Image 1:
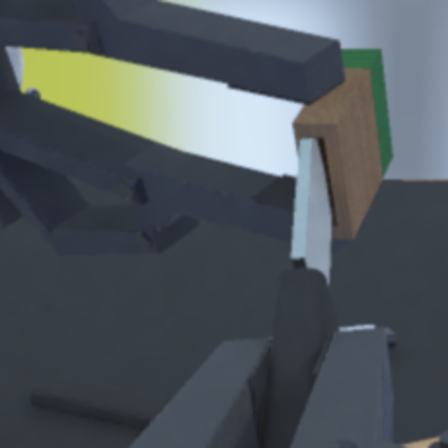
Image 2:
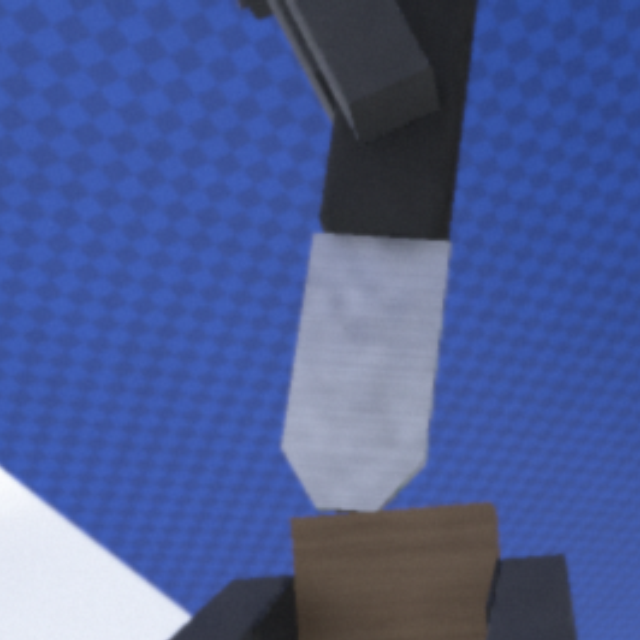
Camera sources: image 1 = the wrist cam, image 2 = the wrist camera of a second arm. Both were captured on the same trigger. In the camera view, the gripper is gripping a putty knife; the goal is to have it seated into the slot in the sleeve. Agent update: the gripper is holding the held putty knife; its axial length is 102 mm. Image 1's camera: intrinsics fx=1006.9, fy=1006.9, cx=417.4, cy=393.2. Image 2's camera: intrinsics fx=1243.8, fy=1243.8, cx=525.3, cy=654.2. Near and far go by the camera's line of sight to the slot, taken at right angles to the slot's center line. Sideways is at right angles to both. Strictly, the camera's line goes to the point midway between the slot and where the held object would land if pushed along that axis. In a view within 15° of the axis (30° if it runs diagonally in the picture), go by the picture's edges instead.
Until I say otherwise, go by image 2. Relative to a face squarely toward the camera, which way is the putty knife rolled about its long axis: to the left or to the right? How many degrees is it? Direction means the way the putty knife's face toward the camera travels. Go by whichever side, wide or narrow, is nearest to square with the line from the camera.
12.5° left
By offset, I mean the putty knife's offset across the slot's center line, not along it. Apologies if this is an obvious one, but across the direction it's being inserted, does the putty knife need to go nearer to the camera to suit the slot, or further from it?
nearer
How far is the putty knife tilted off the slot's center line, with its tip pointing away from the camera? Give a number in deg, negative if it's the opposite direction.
-12.2
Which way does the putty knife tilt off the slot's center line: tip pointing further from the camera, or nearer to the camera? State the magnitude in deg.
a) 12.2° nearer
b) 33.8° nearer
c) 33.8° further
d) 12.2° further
a
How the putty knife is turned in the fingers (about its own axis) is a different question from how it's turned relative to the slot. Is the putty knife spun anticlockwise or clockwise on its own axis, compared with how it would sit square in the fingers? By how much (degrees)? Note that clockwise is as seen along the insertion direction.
1.6° anticlockwise
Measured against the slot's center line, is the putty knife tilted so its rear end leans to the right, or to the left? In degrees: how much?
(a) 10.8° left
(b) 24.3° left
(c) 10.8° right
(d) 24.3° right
c
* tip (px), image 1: [317, 156]
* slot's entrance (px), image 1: [323, 183]
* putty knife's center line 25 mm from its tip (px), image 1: [313, 238]
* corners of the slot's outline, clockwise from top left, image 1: [307, 137], [324, 137], [338, 227], [322, 226]
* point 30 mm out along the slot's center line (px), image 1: [276, 265]
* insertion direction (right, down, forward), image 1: [0.22, -0.66, 0.72]
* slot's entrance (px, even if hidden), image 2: [396, 514]
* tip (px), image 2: [346, 511]
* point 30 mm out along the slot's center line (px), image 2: [380, 292]
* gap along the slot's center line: 0.9 mm
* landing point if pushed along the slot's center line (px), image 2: [346, 517]
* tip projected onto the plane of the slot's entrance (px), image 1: [318, 153]
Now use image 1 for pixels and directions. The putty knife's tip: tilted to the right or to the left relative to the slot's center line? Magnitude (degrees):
16.2° left
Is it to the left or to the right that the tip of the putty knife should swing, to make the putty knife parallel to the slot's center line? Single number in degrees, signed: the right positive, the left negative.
16.2
